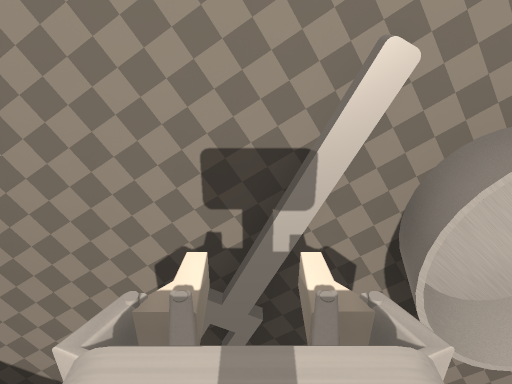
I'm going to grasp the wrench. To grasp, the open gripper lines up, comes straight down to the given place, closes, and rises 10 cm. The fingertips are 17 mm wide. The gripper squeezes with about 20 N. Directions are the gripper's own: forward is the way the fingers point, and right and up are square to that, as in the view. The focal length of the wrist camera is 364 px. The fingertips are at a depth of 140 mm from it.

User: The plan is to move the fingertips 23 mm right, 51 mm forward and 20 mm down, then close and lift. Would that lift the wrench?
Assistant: No.

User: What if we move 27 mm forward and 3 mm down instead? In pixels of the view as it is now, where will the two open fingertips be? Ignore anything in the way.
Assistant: (215, 235) and (292, 235)

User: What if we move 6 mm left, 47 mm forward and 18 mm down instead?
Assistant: (208, 238) and (275, 238)

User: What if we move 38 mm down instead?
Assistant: (213, 338) and (294, 338)

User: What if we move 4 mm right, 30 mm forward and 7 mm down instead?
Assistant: (224, 239) and (299, 239)

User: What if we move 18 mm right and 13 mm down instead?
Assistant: (255, 295) and (342, 295)

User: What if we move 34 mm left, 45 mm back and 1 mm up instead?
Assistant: (65, 373) and (192, 373)

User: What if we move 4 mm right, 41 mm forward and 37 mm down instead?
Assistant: (229, 274) and (295, 274)
